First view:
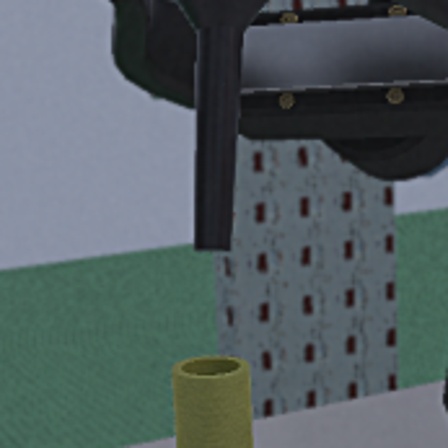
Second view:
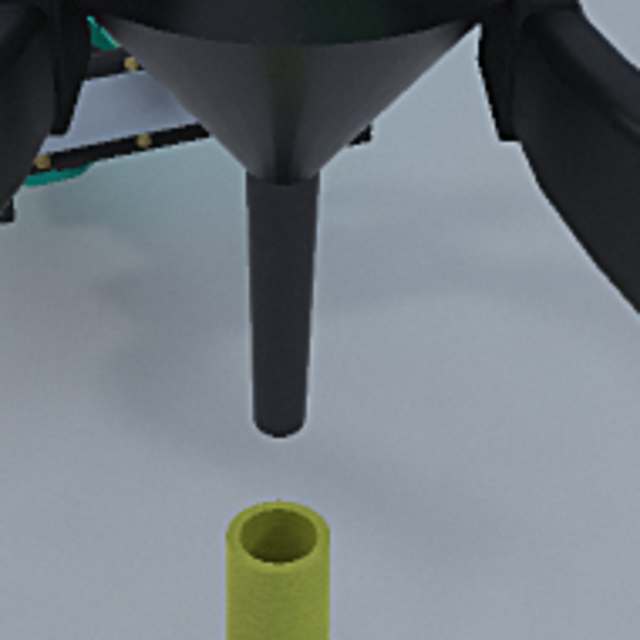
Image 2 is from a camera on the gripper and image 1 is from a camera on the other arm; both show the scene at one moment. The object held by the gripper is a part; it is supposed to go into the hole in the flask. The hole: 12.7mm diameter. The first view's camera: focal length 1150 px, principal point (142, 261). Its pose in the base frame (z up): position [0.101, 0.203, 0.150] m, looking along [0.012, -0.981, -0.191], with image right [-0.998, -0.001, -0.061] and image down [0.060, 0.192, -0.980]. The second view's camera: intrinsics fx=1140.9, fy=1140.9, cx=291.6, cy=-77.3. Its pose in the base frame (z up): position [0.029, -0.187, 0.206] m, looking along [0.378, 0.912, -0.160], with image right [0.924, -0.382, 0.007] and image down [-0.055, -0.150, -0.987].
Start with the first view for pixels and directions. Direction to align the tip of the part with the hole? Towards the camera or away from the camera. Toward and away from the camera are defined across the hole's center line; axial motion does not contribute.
Towards
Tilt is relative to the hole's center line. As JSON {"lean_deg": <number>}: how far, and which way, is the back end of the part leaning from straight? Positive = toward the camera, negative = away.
{"lean_deg": -15}
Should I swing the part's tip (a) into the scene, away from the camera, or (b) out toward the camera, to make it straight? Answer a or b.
a
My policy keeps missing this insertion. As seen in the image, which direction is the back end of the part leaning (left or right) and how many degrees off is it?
Right, 5 degrees
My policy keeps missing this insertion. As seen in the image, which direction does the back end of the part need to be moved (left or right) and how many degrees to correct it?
Left, 5 degrees
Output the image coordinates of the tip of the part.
(212, 251)
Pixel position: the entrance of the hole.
(210, 366)
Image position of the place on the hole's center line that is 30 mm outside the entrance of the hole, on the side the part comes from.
(203, 228)
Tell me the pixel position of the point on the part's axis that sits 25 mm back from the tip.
(216, 135)
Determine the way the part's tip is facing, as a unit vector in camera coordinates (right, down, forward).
[-0.04, 1.00, -0.07]
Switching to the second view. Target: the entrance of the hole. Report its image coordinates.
(278, 535)
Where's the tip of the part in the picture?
(279, 415)
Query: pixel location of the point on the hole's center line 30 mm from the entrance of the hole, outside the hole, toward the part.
(279, 361)
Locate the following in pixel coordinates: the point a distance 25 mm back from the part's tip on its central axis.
(281, 289)
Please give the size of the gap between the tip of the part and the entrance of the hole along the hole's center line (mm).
24.1
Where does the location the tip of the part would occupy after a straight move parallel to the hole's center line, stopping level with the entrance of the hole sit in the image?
(278, 557)
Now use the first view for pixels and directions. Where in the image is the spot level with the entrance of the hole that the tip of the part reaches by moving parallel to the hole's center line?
(217, 360)
